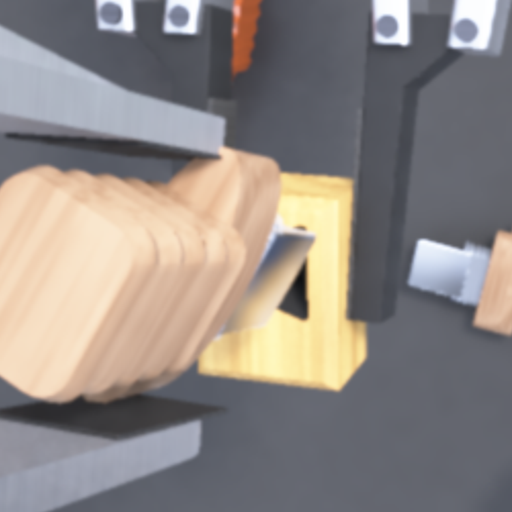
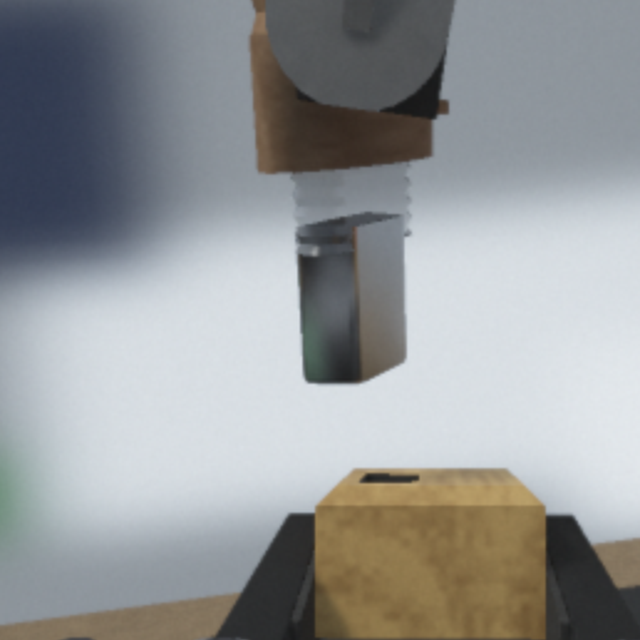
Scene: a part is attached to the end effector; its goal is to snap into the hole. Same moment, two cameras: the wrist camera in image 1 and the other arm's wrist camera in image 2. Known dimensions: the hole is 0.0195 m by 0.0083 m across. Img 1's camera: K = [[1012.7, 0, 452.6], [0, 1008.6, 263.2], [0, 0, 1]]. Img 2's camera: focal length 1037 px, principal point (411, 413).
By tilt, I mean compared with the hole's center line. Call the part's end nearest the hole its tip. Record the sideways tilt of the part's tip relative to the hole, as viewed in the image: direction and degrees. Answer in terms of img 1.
Left, 2°

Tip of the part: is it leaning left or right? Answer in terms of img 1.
Left.

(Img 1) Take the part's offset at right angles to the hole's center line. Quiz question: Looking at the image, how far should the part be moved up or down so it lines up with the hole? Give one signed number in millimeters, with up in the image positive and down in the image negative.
-5.5 mm

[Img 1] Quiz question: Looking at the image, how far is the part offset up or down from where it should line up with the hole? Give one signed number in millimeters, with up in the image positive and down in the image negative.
+5.5 mm

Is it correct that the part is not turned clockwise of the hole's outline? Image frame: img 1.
No

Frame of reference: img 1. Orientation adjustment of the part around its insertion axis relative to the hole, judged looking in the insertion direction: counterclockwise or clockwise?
counterclockwise

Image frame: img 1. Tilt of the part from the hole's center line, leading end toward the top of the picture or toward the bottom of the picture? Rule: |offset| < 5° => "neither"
Down

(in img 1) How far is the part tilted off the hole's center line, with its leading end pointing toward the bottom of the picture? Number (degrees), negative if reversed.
+16

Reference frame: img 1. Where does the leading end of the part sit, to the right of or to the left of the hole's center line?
Right

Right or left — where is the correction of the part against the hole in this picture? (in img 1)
Left

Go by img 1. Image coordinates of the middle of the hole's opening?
(287, 272)

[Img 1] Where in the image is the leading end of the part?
(274, 270)

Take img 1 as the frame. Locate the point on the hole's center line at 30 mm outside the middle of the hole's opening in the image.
(219, 326)

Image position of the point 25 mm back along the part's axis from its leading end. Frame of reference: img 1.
(215, 274)

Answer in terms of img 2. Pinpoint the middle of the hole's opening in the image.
(390, 478)

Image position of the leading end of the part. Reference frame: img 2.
(361, 370)

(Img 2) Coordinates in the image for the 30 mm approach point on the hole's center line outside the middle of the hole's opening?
(390, 270)

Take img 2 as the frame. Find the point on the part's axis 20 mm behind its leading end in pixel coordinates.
(356, 225)

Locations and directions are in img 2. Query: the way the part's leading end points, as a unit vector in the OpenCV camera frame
[0.02, 0.96, 0.29]

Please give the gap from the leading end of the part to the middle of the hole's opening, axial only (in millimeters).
15.5

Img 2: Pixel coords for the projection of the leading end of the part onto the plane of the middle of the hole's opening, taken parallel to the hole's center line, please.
(361, 481)

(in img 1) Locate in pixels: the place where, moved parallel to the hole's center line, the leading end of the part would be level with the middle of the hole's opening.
(306, 246)

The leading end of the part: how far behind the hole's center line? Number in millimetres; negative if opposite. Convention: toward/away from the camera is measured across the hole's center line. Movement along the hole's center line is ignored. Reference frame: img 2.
-5.4

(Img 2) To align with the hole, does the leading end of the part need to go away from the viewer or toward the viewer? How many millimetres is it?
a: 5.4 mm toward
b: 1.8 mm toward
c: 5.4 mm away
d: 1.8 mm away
c
